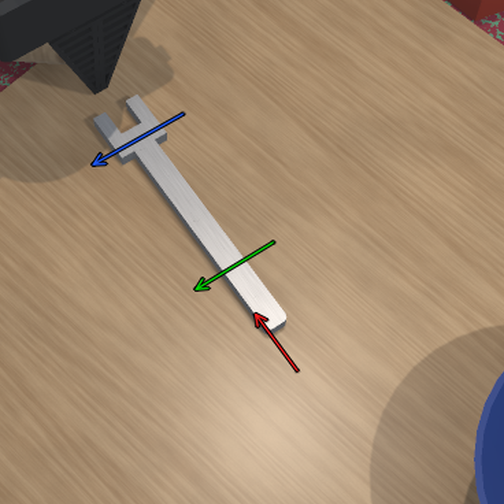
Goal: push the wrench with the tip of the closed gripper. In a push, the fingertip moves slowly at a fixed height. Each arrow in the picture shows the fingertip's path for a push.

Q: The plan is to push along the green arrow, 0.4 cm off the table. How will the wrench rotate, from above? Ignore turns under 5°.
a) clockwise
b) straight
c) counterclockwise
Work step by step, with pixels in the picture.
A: The push goes from (273, 242) to (196, 289).
In the picture, it goes mostly left.
The center of mass is at (185, 204).
The push's line passes below the center of mass.
Pushing left, below the center of mass, turns it clockwise.
Answer: a
